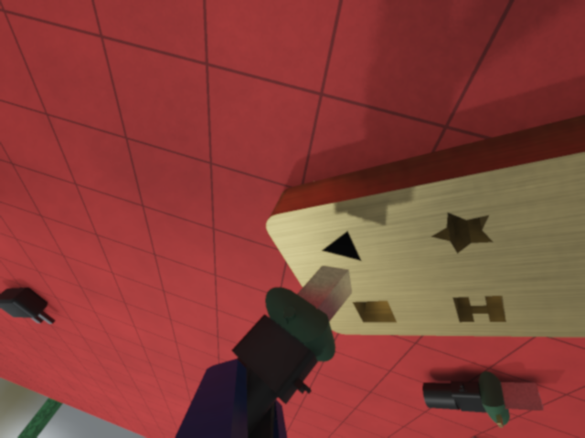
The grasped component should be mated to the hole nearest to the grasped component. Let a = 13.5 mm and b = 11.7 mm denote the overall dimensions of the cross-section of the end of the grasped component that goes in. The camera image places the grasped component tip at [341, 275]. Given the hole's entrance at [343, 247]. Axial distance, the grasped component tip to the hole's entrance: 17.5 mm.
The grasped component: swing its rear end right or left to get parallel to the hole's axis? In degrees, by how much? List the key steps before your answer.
Tip at [341, 275]
30 mm back along its center line: [280, 349]
If it were straight, that would be at [321, 363]
The difference has a component of 44.9 px left
At about 3.68 px/mm, that's 44.9 / 3.68 = 12.2 mm
Its rear end leans asin(12.2 / 30) = 24° that way, so its tip points right
Answer: Right, 24 degrees
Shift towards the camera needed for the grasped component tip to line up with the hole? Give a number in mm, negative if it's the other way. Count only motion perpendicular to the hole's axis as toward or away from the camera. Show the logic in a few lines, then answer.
Tip at [341, 275], hole at [343, 247]
Gap along the axis ≈ 17.5 mm
Pushed straight in, it lands at [349, 239]
Its miss has a component of 10.0 px towards the camera
Scale that way ≈ 1.89 px/mm
Offset = 10.0 / 1.89 = 5.3 mm
Answer: -5.3
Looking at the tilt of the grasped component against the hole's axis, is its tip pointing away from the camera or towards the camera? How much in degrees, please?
Towards, 14 degrees
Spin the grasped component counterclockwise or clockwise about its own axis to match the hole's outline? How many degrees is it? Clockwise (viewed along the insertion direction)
Counterclockwise, 18 degrees
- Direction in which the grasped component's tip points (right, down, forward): [0.65, -0.64, 0.41]
